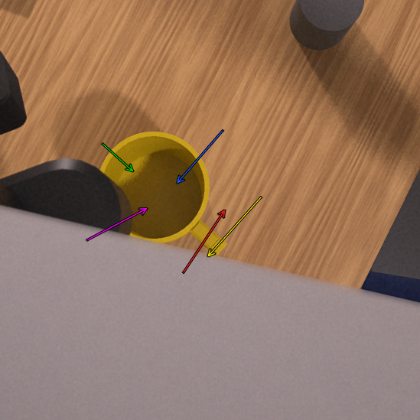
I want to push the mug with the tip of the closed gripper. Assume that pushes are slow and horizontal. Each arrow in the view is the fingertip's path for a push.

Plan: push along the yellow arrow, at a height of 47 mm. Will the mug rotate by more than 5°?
Yes
